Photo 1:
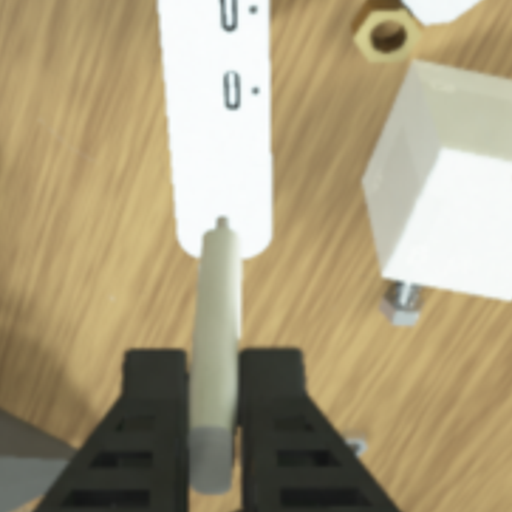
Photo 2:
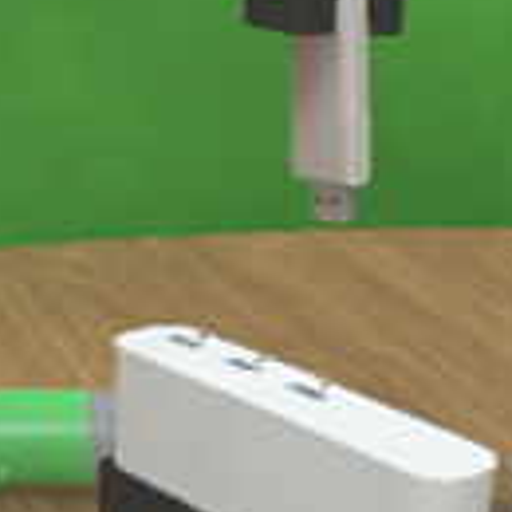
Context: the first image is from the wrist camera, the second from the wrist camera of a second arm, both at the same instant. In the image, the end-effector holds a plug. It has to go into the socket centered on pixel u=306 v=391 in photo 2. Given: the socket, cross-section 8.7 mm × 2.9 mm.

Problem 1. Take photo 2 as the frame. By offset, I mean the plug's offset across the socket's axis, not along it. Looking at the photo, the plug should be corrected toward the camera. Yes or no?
No

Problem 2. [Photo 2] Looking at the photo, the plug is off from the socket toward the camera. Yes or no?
Yes

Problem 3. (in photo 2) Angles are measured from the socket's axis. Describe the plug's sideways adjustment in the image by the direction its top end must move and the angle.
Right, 5°

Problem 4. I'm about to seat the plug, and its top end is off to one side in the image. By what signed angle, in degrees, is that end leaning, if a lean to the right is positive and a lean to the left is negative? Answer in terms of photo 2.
-5°

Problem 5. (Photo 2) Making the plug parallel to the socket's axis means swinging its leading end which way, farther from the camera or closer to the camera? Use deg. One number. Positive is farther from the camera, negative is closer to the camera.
1
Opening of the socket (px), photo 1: [232, 91]
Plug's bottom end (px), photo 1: [223, 234]
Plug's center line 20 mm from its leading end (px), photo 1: [218, 321]
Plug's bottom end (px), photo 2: [331, 219]
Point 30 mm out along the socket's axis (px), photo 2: [317, 228]
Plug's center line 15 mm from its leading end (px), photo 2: [329, 130]
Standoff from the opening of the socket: 33 mm
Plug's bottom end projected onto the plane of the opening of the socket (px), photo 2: [318, 403]
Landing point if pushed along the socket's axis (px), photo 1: [219, 116]
